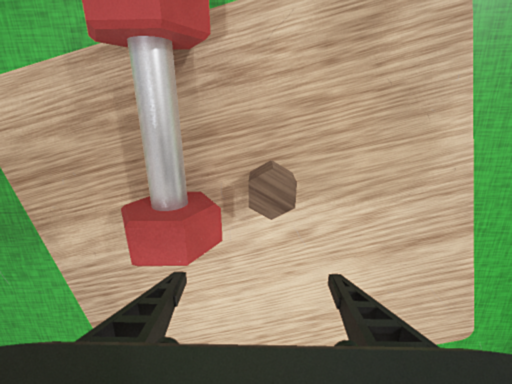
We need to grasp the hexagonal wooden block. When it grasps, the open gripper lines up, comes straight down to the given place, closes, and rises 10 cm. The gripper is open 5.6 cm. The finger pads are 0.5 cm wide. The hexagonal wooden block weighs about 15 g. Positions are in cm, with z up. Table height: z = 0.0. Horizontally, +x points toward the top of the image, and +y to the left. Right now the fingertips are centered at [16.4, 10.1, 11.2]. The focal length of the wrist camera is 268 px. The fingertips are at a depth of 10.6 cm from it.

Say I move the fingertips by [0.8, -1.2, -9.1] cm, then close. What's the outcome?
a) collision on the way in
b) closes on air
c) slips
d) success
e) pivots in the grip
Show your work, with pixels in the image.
Open fingertips: [236, 188] and [314, 189]
Their height above the table: 2.1 cm
Way in: clear.
The fingers overlap it by 0.6 cm from their tips.
Width at the pads: 3.2 cm
Once gripped, the pads press on it head-on.
Weight: about 15 g
Center of mass: [271, 189], 0.2 cm horizontally from the middle of where it's gripped
The pads can hold that.
Answer: d
